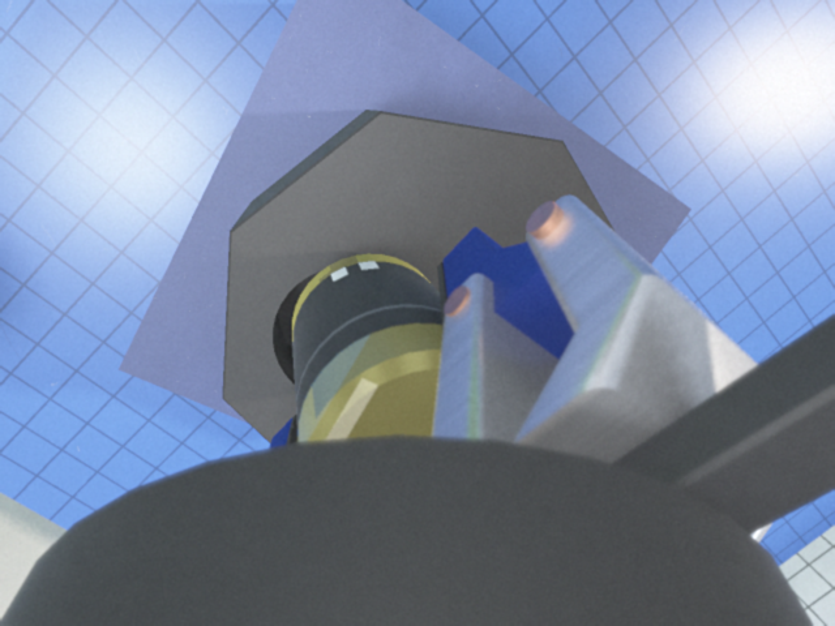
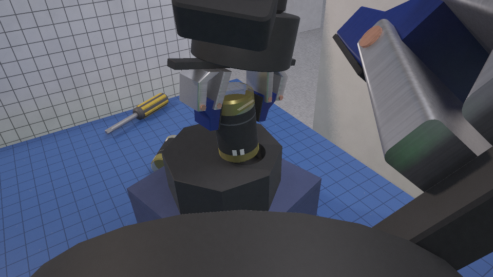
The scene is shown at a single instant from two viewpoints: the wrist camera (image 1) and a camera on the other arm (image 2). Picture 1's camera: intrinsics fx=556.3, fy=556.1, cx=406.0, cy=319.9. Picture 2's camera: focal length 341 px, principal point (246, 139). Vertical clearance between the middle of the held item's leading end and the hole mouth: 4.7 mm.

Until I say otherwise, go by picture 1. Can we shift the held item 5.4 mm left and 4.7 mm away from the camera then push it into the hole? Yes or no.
No. Tilt the held item's back end 4° left, pivoting on its leading end. Then make that move, and guide it straight in.
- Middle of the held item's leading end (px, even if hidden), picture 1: (367, 325)
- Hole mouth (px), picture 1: (348, 338)
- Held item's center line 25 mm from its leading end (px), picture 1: (385, 365)
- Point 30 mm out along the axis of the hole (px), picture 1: (355, 392)
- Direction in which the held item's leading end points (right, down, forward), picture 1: [-0.21, -0.33, 0.92]
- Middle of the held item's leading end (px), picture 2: (239, 151)
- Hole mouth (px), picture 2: (245, 152)
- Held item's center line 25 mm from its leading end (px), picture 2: (236, 129)
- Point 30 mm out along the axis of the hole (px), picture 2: (244, 126)
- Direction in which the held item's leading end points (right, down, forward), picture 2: [0.10, 0.81, 0.58]
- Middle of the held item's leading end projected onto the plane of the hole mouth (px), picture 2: (239, 154)
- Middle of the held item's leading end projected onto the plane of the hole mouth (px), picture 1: (366, 318)
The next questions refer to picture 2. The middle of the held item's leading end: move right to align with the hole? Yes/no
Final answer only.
Yes
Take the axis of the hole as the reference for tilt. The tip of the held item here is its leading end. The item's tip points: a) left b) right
b
